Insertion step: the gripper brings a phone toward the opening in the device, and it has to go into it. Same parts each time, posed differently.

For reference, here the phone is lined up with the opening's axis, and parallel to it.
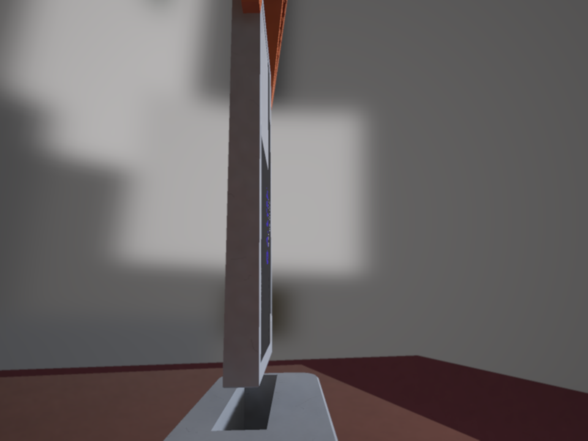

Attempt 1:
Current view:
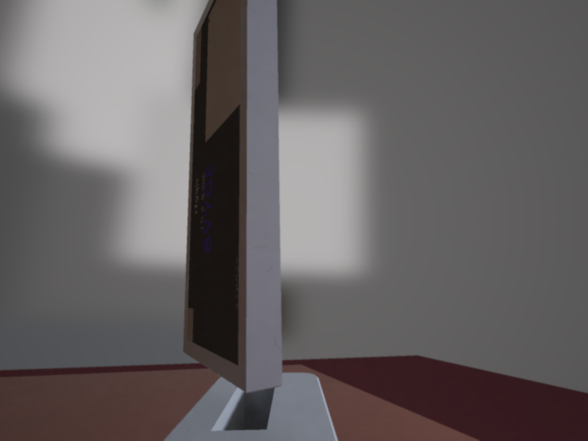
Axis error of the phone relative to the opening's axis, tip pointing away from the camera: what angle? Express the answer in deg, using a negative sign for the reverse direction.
3
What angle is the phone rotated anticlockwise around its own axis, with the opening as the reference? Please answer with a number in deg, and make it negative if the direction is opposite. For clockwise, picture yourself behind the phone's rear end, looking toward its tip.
32
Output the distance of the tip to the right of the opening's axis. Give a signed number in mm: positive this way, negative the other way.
-9
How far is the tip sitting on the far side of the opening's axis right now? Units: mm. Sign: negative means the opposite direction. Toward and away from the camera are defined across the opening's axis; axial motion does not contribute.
-11
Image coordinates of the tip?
(222, 366)
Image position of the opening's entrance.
(252, 395)
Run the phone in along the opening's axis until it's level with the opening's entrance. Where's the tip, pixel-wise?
(221, 408)
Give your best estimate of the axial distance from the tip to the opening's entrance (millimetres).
11 mm

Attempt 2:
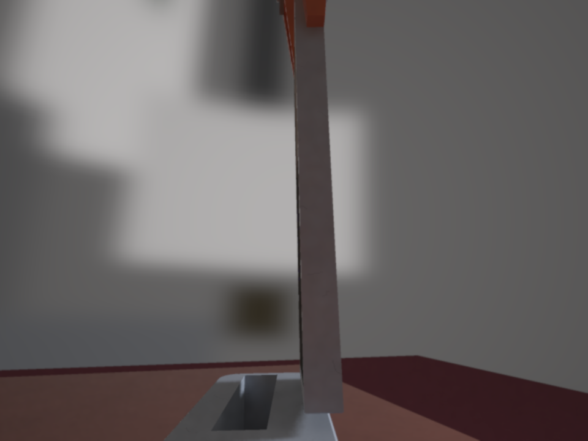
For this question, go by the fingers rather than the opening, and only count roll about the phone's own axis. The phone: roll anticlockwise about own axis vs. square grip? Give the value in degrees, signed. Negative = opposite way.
0
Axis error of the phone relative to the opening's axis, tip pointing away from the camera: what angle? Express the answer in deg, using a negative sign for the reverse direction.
-3
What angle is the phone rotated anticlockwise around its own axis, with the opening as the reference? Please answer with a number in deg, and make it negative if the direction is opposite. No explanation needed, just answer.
0
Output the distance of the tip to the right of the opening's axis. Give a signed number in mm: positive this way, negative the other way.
20
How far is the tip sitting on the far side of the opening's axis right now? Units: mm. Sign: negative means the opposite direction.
-6
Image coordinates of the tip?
(316, 389)
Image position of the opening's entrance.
(252, 395)
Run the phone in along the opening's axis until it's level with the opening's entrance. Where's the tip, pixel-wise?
(316, 399)
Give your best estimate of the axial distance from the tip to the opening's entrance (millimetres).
3 mm

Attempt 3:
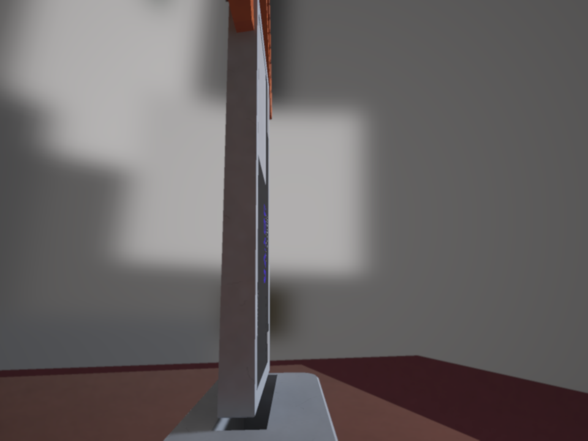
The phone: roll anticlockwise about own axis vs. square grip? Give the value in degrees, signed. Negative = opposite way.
2
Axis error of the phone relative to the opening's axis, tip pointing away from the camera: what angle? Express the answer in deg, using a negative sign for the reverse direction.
0
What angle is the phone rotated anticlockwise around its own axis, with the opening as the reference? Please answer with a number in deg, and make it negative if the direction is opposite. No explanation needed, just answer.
0
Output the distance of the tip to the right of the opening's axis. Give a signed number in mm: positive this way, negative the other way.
-1
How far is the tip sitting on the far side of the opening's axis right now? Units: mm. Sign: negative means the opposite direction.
-1
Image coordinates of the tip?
(249, 388)
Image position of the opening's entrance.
(252, 395)
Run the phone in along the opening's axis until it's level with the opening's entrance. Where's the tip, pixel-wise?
(249, 396)
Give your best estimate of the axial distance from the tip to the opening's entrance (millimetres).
2 mm
